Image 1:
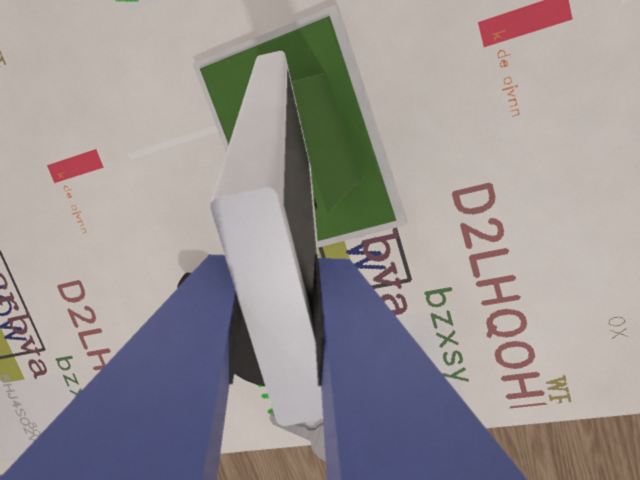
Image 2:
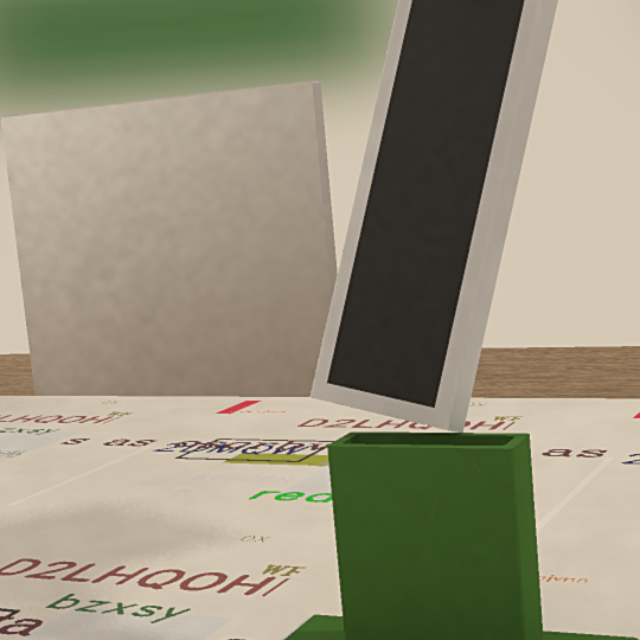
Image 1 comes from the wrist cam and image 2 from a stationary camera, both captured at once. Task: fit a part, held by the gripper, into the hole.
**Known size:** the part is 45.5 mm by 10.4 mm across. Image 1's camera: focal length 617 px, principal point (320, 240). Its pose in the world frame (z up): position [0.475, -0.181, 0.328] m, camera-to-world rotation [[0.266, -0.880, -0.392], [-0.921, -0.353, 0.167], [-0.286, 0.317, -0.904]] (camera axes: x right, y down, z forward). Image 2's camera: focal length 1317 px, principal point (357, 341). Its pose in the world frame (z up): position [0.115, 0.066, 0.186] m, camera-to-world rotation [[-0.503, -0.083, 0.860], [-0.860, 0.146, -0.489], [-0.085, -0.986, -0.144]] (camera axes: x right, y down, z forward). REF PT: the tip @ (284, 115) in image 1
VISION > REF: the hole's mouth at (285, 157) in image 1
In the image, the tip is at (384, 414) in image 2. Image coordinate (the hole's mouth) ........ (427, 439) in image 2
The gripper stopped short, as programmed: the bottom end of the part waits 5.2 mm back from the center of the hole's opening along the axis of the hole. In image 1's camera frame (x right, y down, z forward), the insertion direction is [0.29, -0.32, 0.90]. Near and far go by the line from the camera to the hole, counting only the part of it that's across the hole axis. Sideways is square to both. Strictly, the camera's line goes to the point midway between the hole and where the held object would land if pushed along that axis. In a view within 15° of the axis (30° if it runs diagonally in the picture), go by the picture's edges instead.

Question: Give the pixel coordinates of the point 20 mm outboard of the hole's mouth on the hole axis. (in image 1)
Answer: (266, 168)

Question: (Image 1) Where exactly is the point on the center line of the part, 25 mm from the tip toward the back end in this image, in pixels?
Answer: (283, 134)

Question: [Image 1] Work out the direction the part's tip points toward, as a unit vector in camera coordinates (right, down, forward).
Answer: [-0.04, -0.43, 0.90]

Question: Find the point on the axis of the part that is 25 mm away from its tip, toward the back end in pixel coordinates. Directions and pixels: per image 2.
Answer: (404, 326)

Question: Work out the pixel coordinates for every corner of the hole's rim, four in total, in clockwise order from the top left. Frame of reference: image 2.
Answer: (340, 443), (356, 434), (516, 435), (504, 446)

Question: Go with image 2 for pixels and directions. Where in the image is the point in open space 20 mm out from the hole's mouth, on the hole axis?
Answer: (421, 366)

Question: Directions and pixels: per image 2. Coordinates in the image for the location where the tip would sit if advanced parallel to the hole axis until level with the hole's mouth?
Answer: (386, 433)

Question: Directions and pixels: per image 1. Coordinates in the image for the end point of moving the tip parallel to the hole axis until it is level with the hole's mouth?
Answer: (289, 113)

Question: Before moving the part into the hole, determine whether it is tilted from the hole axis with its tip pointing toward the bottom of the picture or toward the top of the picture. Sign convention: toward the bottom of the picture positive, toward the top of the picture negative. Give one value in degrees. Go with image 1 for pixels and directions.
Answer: -14

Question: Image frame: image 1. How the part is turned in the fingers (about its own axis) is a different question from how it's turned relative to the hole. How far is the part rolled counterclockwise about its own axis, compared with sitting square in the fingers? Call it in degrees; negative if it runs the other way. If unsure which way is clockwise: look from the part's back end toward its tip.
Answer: 15

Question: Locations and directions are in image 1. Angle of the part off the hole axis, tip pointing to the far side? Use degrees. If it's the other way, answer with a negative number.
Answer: 14

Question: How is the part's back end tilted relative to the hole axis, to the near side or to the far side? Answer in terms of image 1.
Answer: near side

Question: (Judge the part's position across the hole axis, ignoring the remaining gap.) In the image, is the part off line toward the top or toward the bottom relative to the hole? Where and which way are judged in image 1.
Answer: Toward the top

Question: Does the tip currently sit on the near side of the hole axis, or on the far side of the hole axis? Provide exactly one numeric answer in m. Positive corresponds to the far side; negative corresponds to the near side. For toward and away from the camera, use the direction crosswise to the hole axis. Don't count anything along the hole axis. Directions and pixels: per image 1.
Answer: -0.0090

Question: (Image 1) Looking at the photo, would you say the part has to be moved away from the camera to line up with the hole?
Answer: Yes

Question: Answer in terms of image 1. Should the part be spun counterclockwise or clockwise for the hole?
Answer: Counterclockwise

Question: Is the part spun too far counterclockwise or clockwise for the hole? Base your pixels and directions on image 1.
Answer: Clockwise

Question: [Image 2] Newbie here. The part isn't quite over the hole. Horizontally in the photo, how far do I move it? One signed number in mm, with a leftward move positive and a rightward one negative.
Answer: -11.0 mm

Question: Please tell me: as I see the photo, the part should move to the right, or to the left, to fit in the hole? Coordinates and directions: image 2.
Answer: To the right
